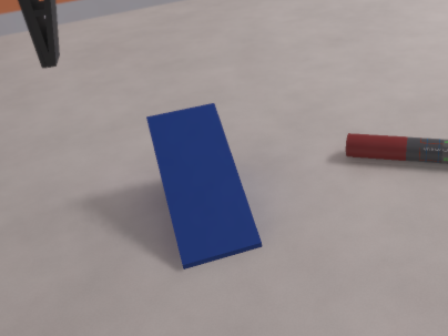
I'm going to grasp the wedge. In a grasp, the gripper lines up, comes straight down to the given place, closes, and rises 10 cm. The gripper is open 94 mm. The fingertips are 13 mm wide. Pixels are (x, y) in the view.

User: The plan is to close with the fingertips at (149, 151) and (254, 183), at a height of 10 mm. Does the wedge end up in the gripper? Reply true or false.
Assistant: false
